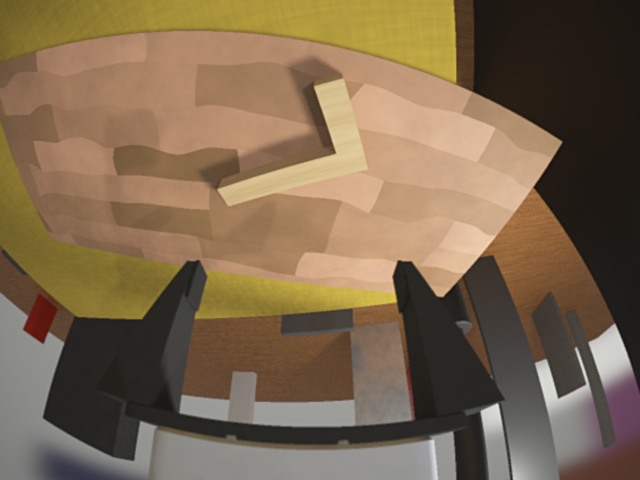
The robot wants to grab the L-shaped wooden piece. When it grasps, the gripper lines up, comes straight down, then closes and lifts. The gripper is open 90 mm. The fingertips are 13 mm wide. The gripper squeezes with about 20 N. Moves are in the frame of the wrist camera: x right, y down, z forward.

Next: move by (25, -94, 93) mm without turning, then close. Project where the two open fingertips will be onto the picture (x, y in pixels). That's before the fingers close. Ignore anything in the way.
(282, 140) and (392, 142)

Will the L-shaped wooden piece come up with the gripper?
Yes.
